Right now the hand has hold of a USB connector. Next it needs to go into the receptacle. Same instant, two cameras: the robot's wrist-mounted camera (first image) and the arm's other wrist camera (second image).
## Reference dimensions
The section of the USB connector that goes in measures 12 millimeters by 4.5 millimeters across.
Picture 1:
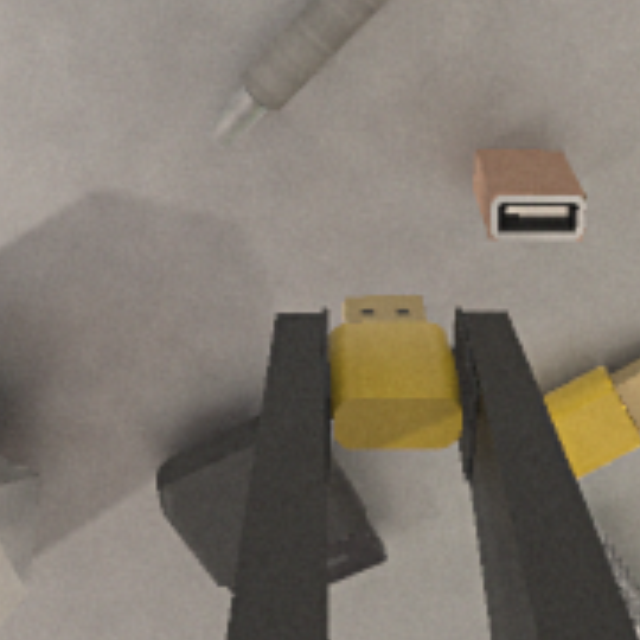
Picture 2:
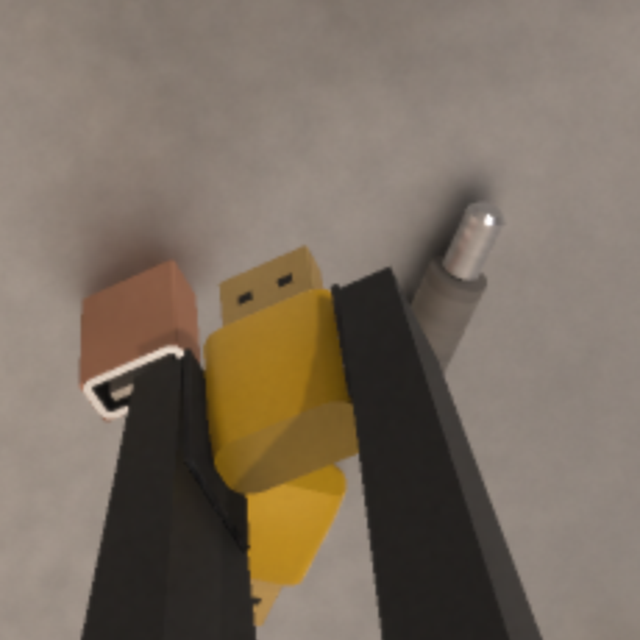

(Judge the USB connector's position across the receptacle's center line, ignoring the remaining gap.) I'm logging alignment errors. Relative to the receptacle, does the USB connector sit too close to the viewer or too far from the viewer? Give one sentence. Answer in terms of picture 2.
It sits too close to the viewer.

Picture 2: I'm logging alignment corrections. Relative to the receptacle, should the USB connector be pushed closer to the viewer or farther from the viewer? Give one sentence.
It should be pushed farther from the viewer.

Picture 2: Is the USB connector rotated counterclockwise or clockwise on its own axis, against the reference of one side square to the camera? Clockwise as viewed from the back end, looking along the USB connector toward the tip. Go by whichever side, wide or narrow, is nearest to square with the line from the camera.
Counterclockwise
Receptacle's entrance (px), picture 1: (538, 217)
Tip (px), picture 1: (382, 308)
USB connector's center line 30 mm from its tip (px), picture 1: (396, 412)
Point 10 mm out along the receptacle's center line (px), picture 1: (549, 244)
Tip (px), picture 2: (269, 276)
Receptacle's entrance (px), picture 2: (140, 382)
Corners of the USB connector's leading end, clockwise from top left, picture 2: (217, 282), (306, 243), (321, 270), (233, 308)
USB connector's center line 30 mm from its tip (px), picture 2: (290, 431)
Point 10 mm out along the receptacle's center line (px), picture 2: (141, 429)
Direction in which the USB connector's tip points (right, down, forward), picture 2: [-0.03, -0.61, 0.79]
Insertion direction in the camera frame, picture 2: [-0.03, -0.61, 0.80]
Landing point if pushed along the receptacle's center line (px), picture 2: (264, 244)
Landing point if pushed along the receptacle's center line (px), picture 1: (380, 286)

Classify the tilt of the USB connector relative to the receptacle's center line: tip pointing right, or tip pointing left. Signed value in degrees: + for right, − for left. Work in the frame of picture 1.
-0.3

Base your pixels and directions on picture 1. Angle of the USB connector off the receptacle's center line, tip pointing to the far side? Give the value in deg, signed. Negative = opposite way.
-0.1
